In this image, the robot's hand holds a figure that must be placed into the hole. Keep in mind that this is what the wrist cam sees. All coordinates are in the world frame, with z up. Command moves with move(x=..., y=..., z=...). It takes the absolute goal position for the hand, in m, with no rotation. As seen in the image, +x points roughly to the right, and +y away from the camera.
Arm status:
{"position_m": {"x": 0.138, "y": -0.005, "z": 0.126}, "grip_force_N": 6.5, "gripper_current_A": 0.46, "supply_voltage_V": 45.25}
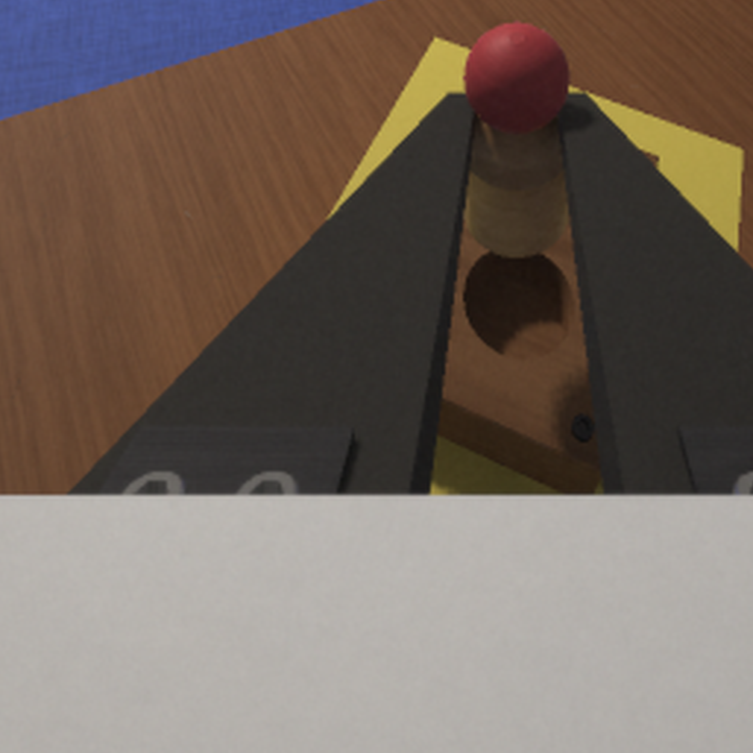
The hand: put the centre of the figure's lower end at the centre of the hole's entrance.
move(x=0.144, y=-0.006, z=0.098)
